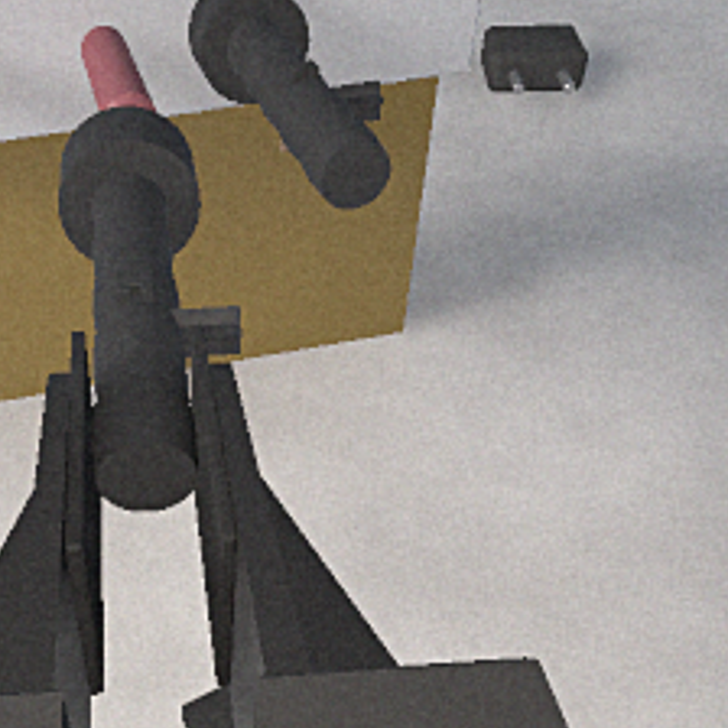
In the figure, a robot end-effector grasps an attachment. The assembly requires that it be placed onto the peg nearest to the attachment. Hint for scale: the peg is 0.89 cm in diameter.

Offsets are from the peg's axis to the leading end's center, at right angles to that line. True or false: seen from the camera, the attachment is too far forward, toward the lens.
False
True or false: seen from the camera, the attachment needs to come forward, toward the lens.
True
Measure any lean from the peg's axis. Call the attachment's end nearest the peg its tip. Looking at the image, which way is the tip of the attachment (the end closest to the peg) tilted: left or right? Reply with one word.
right
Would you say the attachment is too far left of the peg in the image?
Yes
